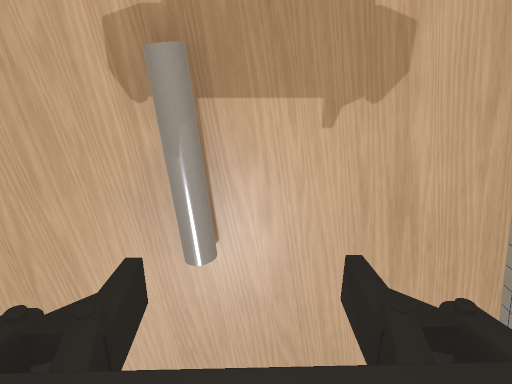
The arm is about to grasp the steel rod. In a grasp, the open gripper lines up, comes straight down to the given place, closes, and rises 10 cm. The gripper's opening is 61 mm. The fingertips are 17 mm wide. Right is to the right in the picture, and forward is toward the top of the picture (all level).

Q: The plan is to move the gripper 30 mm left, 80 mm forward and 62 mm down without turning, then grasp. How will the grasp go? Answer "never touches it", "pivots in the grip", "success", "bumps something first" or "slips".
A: never touches it
